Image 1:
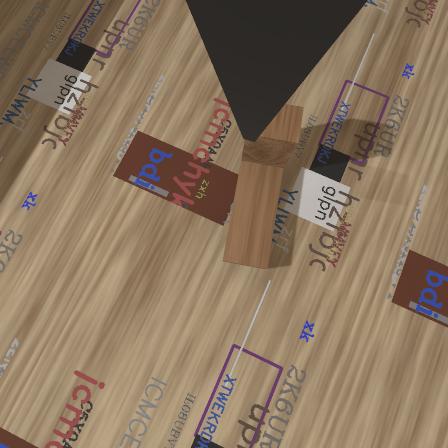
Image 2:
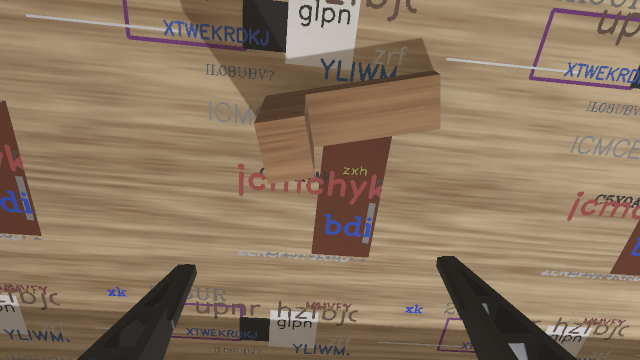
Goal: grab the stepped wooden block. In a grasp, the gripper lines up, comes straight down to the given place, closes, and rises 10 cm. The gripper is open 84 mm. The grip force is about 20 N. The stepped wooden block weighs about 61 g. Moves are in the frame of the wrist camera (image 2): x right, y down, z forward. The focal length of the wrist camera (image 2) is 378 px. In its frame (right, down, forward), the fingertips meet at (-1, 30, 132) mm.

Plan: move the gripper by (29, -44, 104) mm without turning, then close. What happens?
A finger hits the stepped wooden block on the way in.

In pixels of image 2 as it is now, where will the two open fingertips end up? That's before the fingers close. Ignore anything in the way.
(296, 158) and (430, 155)

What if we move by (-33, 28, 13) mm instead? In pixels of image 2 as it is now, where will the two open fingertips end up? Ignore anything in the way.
(122, 334) and (341, 327)

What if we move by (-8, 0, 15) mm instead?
(188, 259) and (404, 253)

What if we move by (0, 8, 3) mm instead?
(199, 289) and (433, 282)

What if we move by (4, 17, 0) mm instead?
(209, 317) and (448, 309)

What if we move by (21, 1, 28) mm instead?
(267, 255) and (465, 249)

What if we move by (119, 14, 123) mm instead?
(432, 247) and (556, 243)
